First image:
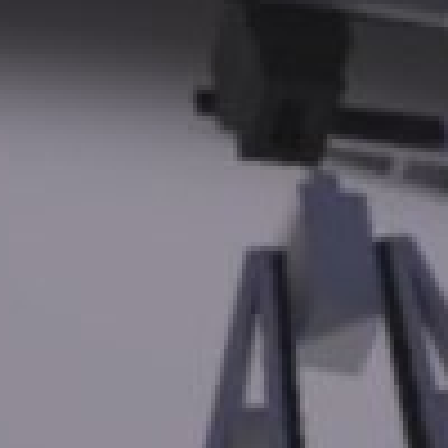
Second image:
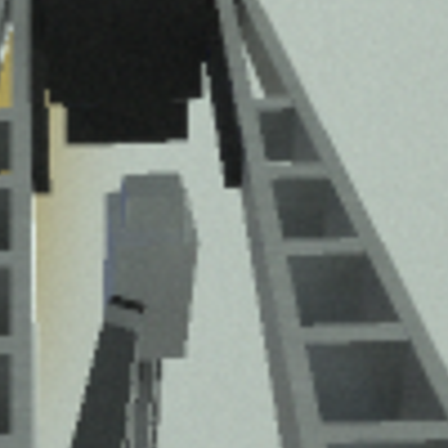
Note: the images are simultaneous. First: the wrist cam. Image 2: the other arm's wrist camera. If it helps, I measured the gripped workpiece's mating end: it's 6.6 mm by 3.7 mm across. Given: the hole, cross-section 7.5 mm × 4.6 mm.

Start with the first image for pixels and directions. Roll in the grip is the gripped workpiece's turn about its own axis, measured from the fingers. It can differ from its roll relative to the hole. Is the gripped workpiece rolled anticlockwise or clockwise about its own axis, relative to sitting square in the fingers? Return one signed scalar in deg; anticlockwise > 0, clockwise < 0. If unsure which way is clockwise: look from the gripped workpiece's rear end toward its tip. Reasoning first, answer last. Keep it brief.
Across its tip, its midline runs from (299, 188) to (329, 194)
Square in the fingers, that would run from (299, 193) to (330, 189)
So it's rolled about 21° clockwise
So: -21

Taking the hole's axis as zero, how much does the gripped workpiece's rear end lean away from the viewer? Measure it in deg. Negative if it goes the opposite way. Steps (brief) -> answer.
If it were straight, the gripped workpiece would be seen about 42° from end-on
It's seen about 38° from end-on
Its rear end leans 42 - 38 = 4° toward the viewer, so its tip points away from the viewer
So: -4

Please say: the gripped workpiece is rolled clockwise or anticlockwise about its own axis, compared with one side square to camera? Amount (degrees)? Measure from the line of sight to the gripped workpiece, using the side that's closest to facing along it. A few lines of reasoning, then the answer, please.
Across its tip, its midline runs from (299, 188) to (329, 194)
Square to the camera, that would run from (299, 193) to (330, 189)
So it's rolled about 25° clockwise
So: 25° clockwise

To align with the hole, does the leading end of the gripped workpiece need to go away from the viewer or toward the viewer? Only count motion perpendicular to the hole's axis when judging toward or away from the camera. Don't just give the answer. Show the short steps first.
The first image: tip at (314, 191), hole at (292, 125)
The second image: tip at (153, 184), hole at (124, 114)
Let g be the gap along the axis, d the offset away from the first image's camera, and s the offset to the right in the first image
s ≈ 1.2 mm
In the first image it looks 8.1 mm out along the axis: 0.64 g + 0.77 d = 8.1
In the second image it looks 3.0 mm across the axis (right is positive): 0.94 d - 0.33 s = 3.0
Solving: g = 8.3 mm, d = 3.6 mm
So: toward

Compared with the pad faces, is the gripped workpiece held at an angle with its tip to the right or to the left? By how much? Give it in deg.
1° left

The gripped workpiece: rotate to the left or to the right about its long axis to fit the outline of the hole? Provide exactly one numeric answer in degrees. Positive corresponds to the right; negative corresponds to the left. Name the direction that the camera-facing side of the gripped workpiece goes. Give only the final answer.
-4

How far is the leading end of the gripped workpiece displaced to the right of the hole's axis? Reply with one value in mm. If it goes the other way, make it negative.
+1.2
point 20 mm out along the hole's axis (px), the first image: (313, 240)
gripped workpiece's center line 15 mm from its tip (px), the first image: (327, 275)
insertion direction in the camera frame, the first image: [-0.07, -0.63, 0.77]
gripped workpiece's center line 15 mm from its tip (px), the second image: (147, 275)
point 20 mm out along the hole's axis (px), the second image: (128, 245)
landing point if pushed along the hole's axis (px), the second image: (152, 128)
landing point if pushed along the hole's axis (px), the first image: (306, 146)

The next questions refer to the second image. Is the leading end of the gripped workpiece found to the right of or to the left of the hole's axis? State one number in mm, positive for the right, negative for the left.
+3.1

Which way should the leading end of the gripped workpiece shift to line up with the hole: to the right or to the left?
left
